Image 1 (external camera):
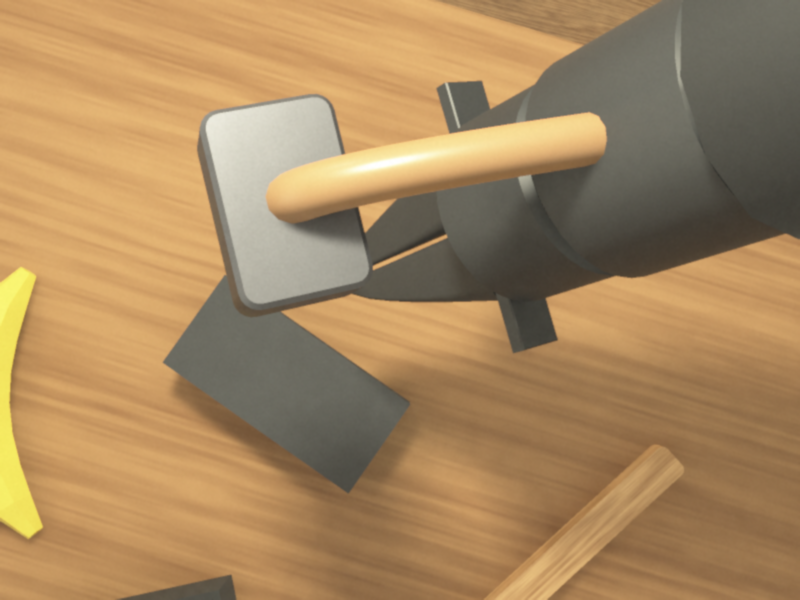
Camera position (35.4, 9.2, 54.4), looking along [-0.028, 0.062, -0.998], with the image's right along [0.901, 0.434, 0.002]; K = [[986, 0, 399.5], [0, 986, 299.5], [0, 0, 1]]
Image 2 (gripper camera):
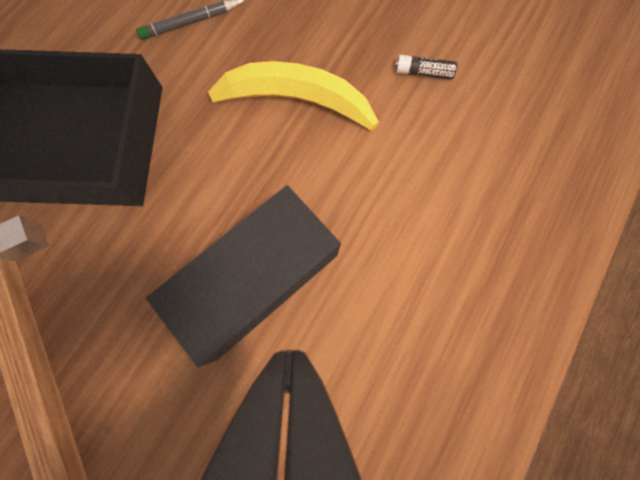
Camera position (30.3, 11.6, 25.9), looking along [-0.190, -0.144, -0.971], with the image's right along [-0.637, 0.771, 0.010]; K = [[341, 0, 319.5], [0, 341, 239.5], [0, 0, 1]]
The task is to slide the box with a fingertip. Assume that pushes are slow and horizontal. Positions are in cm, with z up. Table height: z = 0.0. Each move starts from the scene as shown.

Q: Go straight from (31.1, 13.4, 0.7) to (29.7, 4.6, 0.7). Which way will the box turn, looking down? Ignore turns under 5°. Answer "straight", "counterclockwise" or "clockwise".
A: counterclockwise

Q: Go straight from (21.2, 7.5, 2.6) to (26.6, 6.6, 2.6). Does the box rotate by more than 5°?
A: No.

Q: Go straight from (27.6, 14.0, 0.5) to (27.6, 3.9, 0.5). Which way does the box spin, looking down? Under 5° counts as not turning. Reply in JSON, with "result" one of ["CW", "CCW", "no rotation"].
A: {"result": "CCW"}

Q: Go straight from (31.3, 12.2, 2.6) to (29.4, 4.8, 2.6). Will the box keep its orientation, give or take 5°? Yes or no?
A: No

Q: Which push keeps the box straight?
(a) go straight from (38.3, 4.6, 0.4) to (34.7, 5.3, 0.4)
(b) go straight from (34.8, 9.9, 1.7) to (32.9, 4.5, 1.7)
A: (a)
